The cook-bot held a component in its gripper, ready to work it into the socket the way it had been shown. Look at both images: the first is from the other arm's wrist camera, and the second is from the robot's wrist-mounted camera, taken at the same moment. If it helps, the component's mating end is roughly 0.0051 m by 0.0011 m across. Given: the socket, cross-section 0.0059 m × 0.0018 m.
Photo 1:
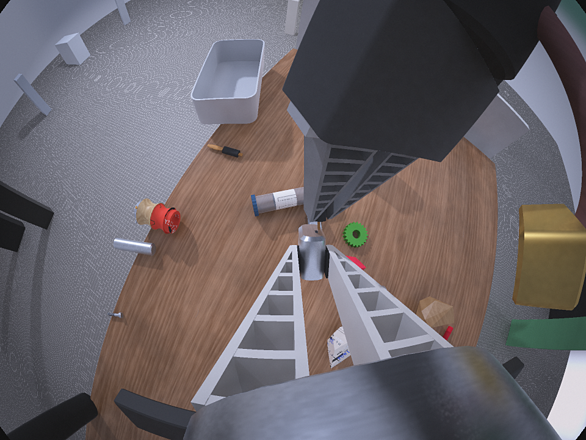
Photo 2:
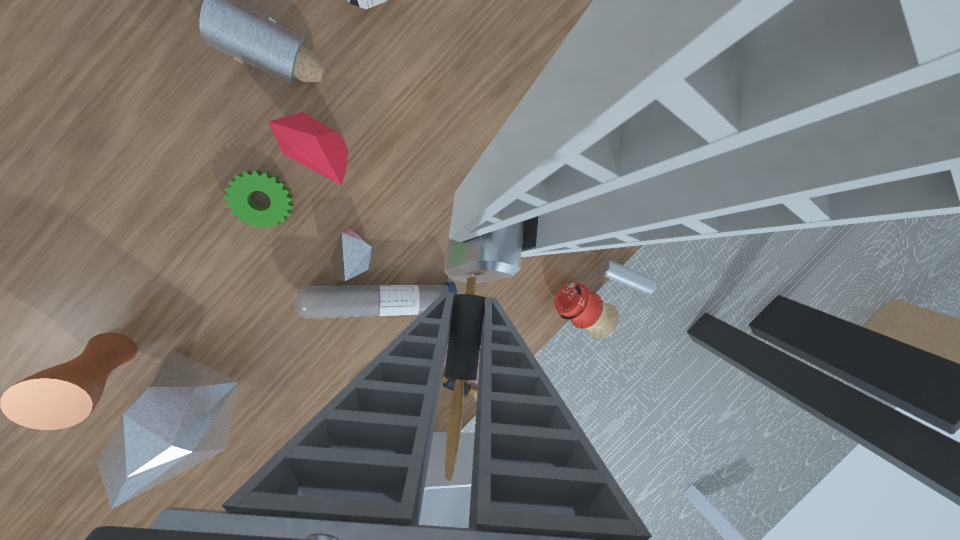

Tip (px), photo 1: (318, 229)
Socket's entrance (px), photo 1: (316, 231)
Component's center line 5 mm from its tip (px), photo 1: (318, 222)
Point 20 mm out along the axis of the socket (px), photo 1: (317, 202)
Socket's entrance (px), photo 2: (477, 274)
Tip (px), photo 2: (471, 277)
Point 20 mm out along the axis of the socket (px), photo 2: (471, 331)
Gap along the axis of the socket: 1.3 mm
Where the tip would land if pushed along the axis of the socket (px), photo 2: (472, 273)
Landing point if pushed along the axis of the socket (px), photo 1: (318, 231)
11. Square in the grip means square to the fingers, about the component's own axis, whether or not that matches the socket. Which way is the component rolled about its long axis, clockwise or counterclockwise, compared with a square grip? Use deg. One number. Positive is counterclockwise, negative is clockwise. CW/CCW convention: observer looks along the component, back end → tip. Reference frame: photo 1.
-28
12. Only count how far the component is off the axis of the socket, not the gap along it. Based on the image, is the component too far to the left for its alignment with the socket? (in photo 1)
No
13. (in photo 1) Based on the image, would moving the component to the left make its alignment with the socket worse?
No
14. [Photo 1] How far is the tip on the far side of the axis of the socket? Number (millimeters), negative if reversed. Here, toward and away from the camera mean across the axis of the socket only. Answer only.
1.5
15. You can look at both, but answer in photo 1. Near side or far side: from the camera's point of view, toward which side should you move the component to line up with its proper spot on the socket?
Near side
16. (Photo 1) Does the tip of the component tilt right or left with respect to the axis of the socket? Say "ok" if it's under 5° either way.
ok
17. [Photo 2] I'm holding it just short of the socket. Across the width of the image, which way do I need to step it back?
To the right.
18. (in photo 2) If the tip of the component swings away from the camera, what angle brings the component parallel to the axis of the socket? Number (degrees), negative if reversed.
1
